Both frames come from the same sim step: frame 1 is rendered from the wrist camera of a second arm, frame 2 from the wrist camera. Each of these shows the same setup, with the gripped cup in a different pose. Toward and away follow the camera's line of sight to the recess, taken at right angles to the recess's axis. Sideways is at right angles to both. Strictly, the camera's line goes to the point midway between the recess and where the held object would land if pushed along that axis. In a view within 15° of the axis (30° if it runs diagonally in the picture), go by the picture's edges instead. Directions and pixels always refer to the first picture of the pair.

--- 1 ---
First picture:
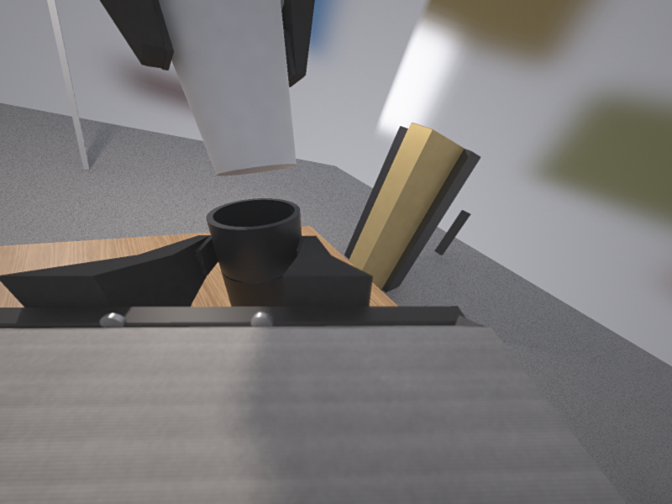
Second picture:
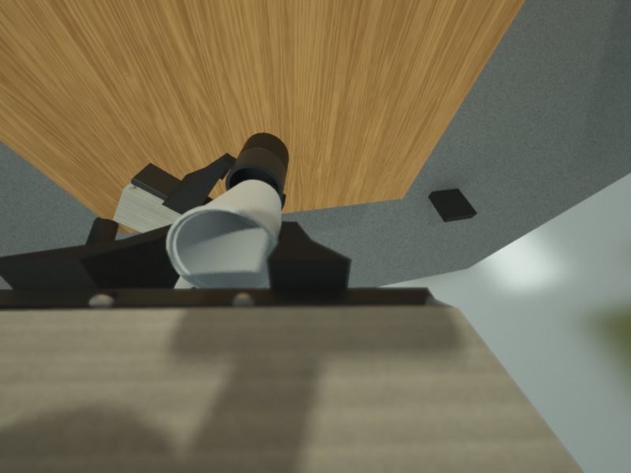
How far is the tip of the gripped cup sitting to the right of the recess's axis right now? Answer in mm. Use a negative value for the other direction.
3.7

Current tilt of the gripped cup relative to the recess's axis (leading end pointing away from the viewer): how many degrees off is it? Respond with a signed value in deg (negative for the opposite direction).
-14

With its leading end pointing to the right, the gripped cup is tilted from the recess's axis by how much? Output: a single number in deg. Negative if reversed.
5

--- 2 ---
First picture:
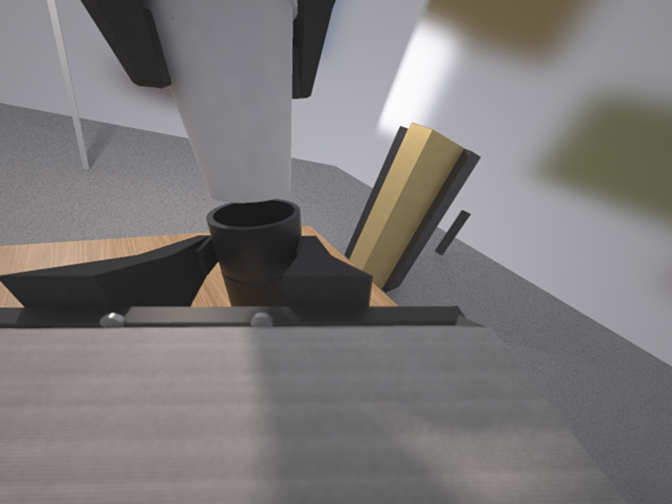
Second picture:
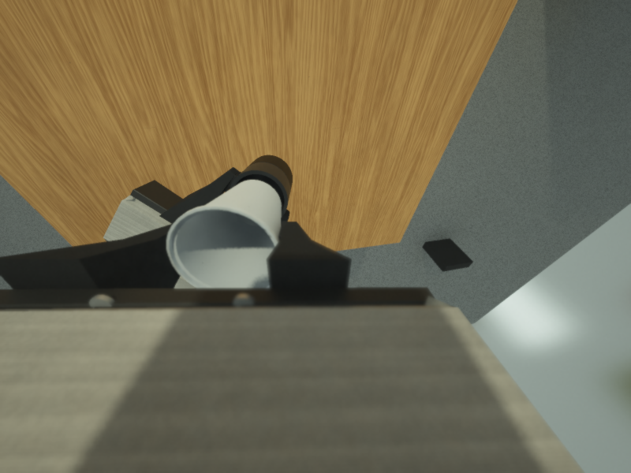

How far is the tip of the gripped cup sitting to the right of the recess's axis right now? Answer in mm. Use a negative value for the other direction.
0.0

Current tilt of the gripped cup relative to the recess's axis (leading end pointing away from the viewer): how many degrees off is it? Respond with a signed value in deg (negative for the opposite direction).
0

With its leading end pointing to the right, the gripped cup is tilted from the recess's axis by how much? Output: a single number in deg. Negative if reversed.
0

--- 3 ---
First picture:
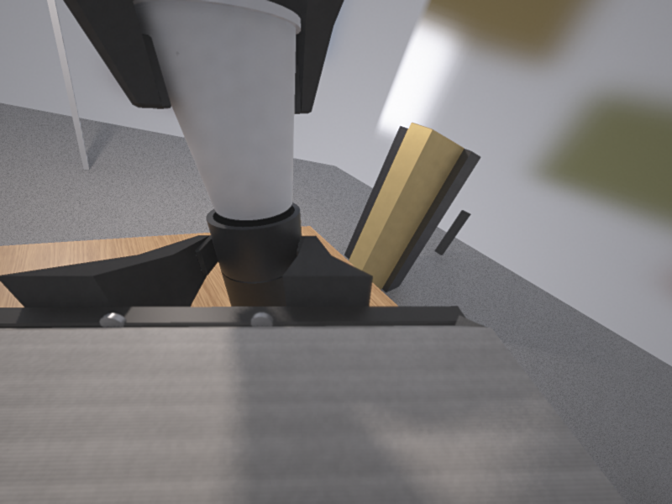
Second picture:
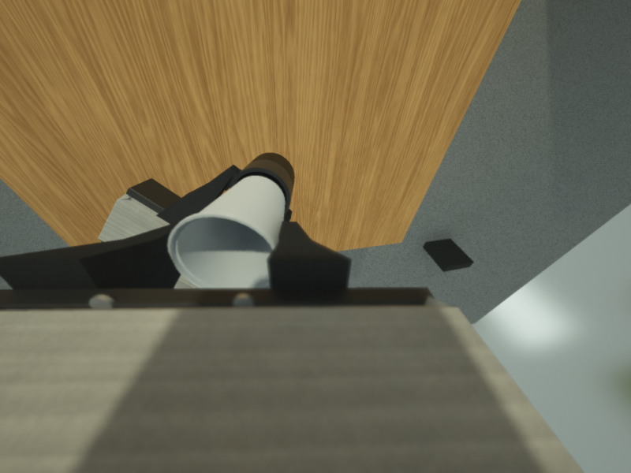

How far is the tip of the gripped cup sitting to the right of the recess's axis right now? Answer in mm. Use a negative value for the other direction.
0.4

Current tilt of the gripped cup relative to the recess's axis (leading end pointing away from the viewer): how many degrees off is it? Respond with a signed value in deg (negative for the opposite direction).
6

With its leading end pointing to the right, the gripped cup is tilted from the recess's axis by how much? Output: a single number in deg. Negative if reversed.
1

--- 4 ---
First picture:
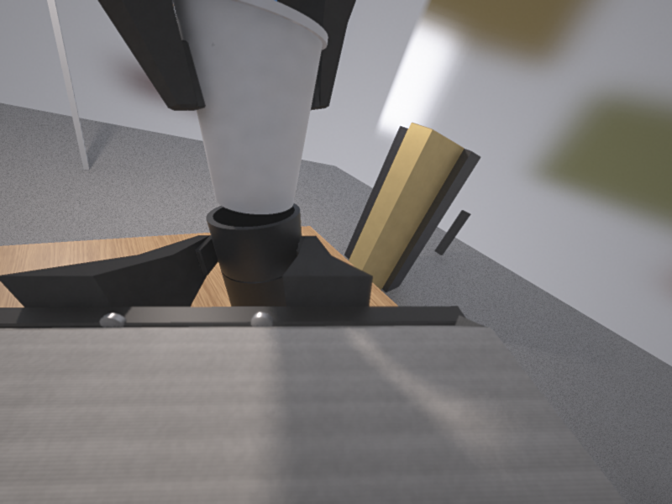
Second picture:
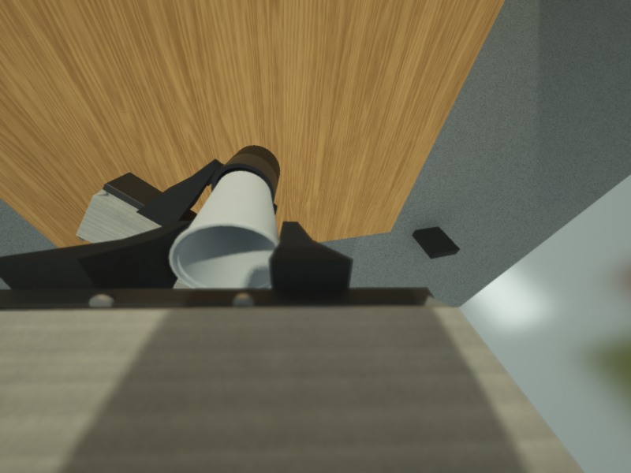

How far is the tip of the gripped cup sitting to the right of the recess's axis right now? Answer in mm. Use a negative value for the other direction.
1.2

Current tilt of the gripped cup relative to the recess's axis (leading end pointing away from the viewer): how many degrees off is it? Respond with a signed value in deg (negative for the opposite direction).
5

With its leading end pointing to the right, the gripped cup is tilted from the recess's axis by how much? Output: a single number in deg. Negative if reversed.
-8
